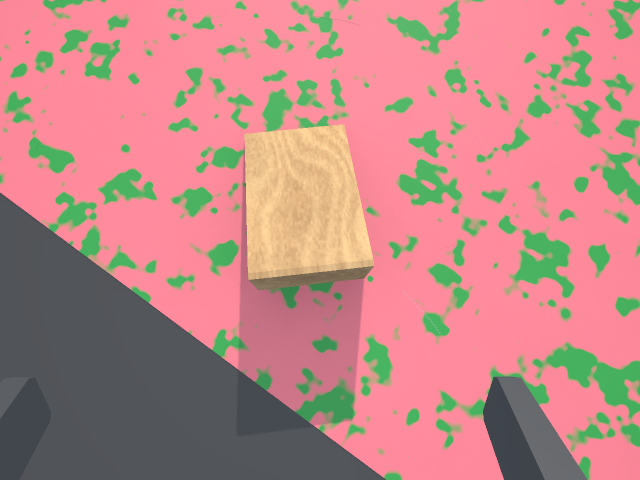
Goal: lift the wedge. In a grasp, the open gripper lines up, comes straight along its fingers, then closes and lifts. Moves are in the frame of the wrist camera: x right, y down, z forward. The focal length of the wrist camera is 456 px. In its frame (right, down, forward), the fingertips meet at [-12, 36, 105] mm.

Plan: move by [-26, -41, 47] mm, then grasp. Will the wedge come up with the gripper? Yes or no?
No
